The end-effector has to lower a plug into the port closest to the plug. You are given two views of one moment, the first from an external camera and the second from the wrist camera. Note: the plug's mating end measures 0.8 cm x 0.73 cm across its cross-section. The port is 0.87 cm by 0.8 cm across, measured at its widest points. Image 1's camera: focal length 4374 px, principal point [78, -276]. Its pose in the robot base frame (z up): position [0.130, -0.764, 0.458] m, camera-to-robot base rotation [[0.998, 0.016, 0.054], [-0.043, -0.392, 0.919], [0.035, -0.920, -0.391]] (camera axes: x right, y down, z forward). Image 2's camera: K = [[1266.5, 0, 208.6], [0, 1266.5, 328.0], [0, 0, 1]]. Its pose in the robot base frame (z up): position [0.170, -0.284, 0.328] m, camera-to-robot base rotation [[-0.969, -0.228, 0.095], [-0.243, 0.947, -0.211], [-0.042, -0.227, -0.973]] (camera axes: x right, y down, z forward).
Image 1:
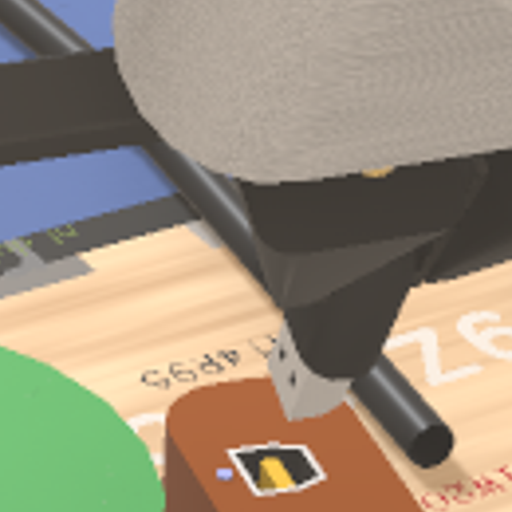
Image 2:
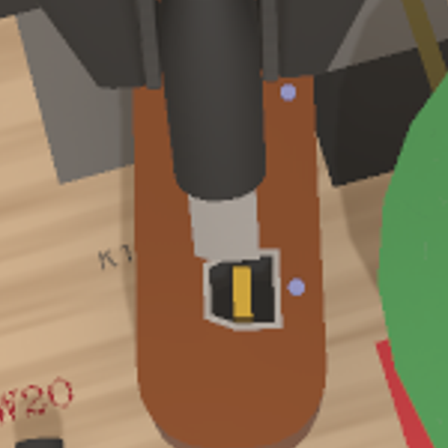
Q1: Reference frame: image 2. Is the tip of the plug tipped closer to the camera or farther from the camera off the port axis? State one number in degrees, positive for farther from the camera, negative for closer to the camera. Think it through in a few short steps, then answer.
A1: If it were straight, the plug would be seen about 17° from end-on
It's seen about 45° from end-on
Its rear end leans 45 - 17 = 28° farther from the camera, so its tip points closer to the camera
Final answer: -28

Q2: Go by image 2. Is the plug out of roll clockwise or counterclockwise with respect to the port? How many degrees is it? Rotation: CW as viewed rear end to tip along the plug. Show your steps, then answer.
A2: Across its tip, its midline runs from [194, 240] to [257, 235]
Matched to the port, that would run from [194, 239] to [257, 236]
So it's rolled about 2° counterclockwise
Final answer: 2° counterclockwise

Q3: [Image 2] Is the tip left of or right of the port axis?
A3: left

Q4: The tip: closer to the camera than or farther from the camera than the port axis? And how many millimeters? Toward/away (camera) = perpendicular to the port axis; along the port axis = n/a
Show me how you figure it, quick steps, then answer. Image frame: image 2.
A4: Image 2: tip at [226, 237], port at [242, 289]
Image 1: tip at [305, 388], port at [278, 467]
Let g be the gap along the axis, d the offset away from image 2's camera, and s the offset to the right in image 2
s ≈ -1.4 mm
In image 2 it looks 6.1 mm out along the axis: 0.26 g + 0.97 d + 0.02 s = 6.1
In image 1 it looks 9.4 mm out along the axis: 0.84 g - 0.49 d - 0.23 s = 9.4
Solving: g = 12.5 mm, d = 3.0 mm
Final answer: 3.0 mm farther
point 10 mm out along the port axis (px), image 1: [283, 395]
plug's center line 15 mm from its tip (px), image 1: [335, 318]
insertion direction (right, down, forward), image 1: [-0.04, 0.92, 0.39]
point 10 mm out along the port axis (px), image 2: [240, 267]
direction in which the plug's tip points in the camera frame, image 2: [0.07, 0.65, 0.76]
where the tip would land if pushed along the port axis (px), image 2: [228, 267]
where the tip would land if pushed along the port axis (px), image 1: [299, 479]

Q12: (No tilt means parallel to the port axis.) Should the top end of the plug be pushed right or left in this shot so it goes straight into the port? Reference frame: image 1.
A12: Left.

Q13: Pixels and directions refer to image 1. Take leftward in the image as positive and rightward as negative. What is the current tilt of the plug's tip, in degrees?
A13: 11°
